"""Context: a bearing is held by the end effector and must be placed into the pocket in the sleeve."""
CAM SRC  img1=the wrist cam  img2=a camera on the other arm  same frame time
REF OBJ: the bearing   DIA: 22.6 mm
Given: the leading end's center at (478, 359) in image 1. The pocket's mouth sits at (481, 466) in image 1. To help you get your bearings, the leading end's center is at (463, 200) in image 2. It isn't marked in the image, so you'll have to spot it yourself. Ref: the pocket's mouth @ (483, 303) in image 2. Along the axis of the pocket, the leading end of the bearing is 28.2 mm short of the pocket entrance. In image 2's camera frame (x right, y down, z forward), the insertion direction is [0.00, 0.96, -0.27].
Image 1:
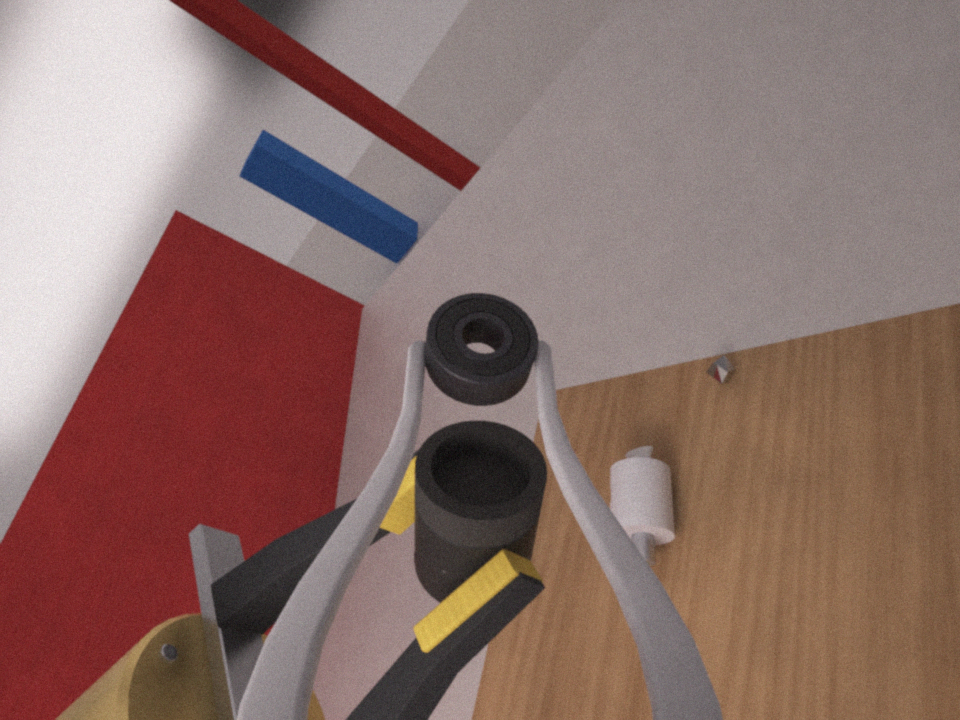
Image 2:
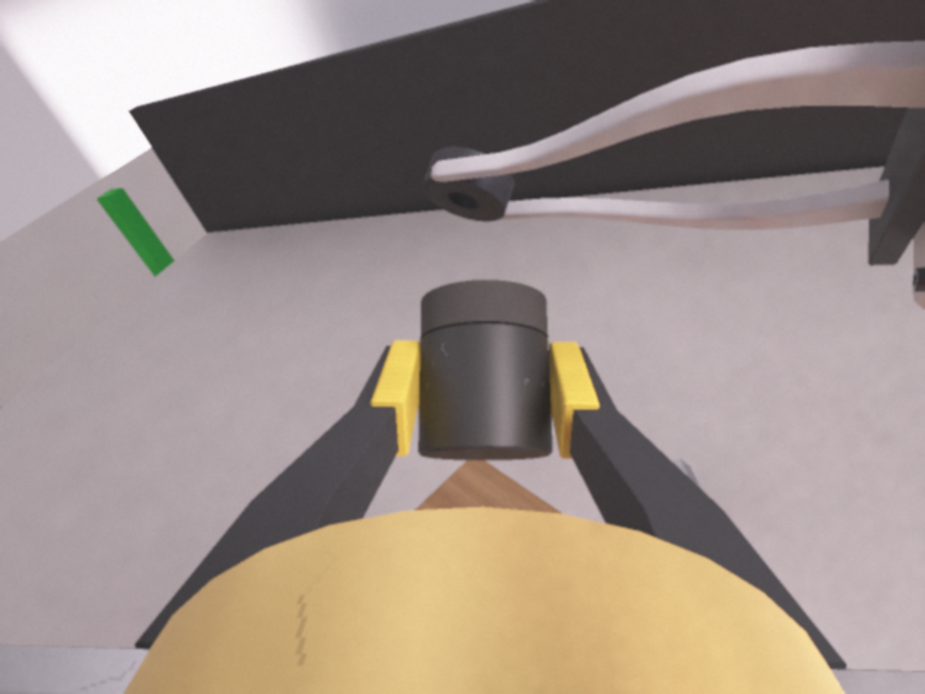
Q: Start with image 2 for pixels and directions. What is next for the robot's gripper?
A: Swing the bearing's rear end 17° to the left and 5° further from the camera, pivoting on its leading end. Shift the bearing 4.8 mm to the right. Then guide it straight in.
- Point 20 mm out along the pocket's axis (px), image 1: (487, 402)
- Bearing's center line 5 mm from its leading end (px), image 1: (481, 345)
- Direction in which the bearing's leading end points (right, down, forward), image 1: [-0.12, 0.55, 0.82]
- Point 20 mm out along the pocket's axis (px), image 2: (482, 230)
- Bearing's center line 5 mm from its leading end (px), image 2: (469, 183)
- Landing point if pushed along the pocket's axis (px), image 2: (463, 303)
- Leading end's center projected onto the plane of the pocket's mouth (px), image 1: (470, 452)

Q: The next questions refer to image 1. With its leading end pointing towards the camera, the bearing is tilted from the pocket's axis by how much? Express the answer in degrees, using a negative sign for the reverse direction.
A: -18

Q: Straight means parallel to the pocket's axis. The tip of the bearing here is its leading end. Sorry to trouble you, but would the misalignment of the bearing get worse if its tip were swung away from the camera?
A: Yes
